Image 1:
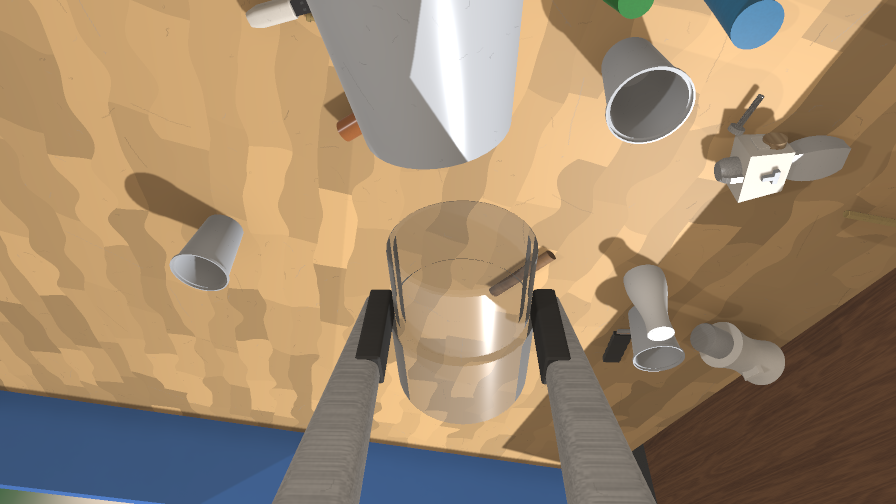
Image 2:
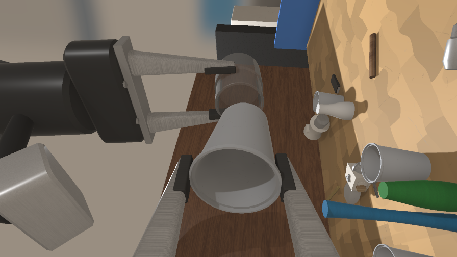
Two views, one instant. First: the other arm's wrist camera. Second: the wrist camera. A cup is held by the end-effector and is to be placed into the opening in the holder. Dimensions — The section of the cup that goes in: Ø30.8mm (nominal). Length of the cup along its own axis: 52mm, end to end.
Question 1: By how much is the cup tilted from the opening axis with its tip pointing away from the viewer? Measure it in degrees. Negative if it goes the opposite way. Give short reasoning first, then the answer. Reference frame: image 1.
If it were straight, the cup would be seen about 65° from end-on
It's seen about 58° from end-on
Its back end leans 65 - 58 = 7° toward the viewer, so its tip points away from the viewer
Answer: 7
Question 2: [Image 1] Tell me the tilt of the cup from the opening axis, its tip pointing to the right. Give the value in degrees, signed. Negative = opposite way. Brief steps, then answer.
Tip at (437, 123)
20 mm back along its center line: (422, 25)
If it were straight, that would be at (433, 19)
The difference has a component of 10.4 px to the left
At about 5.56 px/mm, that's 10.4 / 5.56 = 1.9 mm
Its back end leans asin(1.9 / 20) = 5° that way, so its tip points to the right
Answer: 5
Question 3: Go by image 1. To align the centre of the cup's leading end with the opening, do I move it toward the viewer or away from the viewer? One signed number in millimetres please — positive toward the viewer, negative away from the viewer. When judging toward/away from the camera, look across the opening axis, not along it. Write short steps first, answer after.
Image 1: tip at (437, 123), opening at (461, 241)
Image 2: tip at (243, 123), opening at (239, 104)
Let g be the gap along the axis, d the offset away from image 1's camera, and s the offset to the right in image 1
s ≈ -5.0 mm
In image 1 it looks 24.8 mm out along the axis: 0.78 g + 0.63 d + 0.02 s = 24.8
In image 2 it looks 2.2 mm across the axis (right is positive): 1.0 d - 0.02 s = 2.2
Solving: g = 30.2 mm, d = 2.1 mm
Answer: 2.1
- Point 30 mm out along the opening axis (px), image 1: (461, 128)
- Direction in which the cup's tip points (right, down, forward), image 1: [0.12, 0.67, 0.74]
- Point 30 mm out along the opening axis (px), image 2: (240, 129)
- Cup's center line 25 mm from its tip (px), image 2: (239, 147)
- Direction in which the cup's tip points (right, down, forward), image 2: [0.15, -0.56, 0.81]
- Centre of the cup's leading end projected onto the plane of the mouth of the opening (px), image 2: (242, 98)
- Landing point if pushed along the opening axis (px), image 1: (441, 237)
